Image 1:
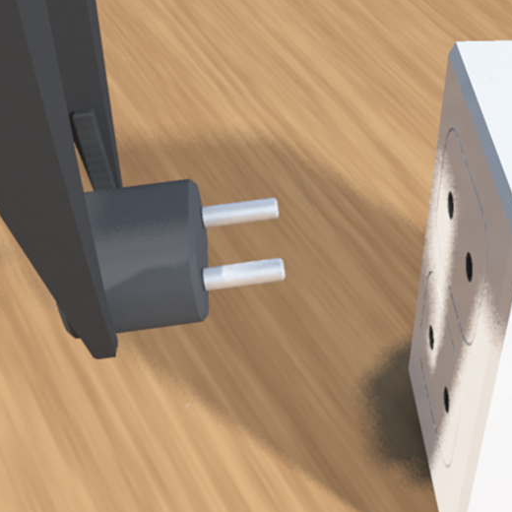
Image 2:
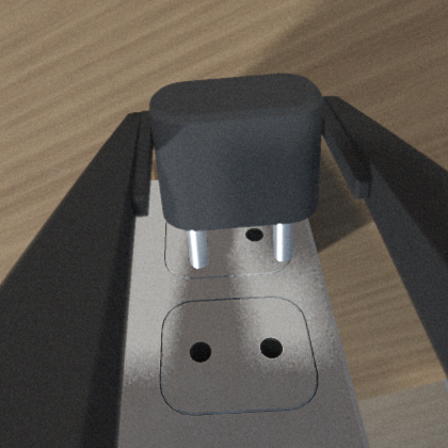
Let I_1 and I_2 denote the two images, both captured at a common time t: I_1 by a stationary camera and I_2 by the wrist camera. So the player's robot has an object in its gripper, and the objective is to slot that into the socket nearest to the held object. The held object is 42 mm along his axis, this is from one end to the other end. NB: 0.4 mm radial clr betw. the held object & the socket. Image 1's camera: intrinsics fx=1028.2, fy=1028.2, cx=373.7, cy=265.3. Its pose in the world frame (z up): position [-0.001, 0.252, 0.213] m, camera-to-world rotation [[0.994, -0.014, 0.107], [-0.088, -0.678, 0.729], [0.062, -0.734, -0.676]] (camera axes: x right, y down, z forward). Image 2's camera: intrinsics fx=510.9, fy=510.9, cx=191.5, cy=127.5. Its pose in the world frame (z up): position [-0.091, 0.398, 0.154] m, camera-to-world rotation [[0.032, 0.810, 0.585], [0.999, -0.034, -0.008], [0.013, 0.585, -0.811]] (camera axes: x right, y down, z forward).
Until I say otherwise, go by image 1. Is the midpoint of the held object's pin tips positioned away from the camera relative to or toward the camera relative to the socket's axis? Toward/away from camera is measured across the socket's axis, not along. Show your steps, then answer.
Image 1: tip at [280, 237], socket at [459, 235]
Image 2: tip at [241, 259], socket at [235, 349]
Let g be the gap along the axis, d the offset away from image 1's camera, and s the offset downward in image 1
s ≈ -1.1 mm
In image 1 it looks 35.5 mm out along the axis: 0.97 g + 0.22 d = 35.5
In image 2 it looks 2.4 mm across the axis (right is positive): 0.73 d - 0.68 s = 2.4
Solving: g = 36.1 mm, d = 2.3 mm
=> away
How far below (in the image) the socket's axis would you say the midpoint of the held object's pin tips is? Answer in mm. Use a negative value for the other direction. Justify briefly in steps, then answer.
Tip at [280, 237], socket at [459, 235]
Gap along the axis ≈ 35.9 mm
Pushed straight in, it lands at [456, 229]
Its miss has a component of 5.6 px up in the image
Scale that way ≈ 4.92 px/mm
Offset = 5.6 / 4.92 = 1.1 mm
=> -1.1
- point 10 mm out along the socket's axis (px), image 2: [234, 328]
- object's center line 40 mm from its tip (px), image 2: [234, 102]
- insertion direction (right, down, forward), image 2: [0.08, 0.81, 0.58]
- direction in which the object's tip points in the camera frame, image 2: [0.08, 0.87, 0.48]
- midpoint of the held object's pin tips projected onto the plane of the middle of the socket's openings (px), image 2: [244, 347]
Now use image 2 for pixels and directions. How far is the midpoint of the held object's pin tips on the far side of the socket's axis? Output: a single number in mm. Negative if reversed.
0.8
